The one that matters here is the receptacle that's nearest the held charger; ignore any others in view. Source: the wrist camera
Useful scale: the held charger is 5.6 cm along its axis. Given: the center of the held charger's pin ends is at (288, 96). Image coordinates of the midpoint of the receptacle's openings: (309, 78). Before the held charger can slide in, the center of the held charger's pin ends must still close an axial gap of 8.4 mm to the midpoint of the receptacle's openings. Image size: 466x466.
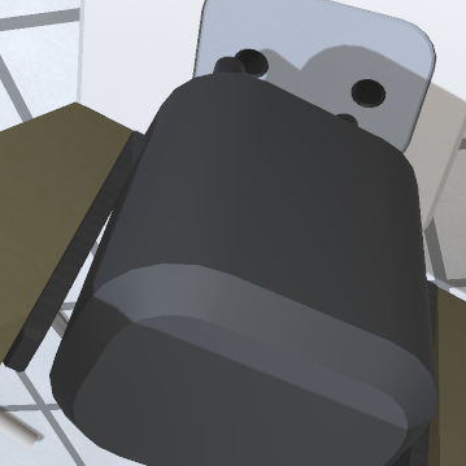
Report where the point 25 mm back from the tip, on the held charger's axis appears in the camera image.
(273, 203)

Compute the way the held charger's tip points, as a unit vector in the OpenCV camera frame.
[-0.02, -0.50, 0.86]

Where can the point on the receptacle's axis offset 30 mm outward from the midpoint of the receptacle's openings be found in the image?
(270, 209)

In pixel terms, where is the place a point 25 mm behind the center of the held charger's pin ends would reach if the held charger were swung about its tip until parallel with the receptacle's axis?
(249, 212)

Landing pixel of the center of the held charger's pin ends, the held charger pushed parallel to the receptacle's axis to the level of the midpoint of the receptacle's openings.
(298, 65)

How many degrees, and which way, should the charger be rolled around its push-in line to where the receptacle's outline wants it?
17.8° counterclockwise.

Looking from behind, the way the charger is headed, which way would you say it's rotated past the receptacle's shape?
Clockwise.

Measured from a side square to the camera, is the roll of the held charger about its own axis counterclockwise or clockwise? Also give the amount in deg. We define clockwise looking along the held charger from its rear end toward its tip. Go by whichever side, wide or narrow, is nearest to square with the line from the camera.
21.6° clockwise

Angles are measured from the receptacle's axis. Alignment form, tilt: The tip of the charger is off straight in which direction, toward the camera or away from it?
The tip is off straight by 5.7° away from the camera.

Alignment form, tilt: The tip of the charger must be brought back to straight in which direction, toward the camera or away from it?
The tip must be brought back 5.7° toward the camera.

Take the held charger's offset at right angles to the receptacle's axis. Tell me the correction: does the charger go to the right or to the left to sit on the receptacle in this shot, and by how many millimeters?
To the right, 2.3 millimeters

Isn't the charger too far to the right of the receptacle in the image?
No

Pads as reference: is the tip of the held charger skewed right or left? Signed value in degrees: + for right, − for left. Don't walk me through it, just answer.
-4.2

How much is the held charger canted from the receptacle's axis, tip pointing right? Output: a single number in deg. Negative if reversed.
-5.5

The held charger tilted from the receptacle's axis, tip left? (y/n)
yes

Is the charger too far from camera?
No

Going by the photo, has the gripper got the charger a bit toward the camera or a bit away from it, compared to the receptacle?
A bit toward the camera, 1.8 mm.
